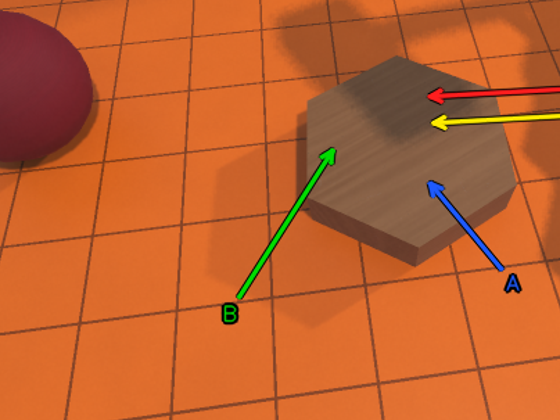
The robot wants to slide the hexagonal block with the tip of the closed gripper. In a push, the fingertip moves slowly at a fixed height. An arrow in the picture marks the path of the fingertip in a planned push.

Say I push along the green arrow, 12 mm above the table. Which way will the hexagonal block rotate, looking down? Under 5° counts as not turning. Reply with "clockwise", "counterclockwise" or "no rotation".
clockwise
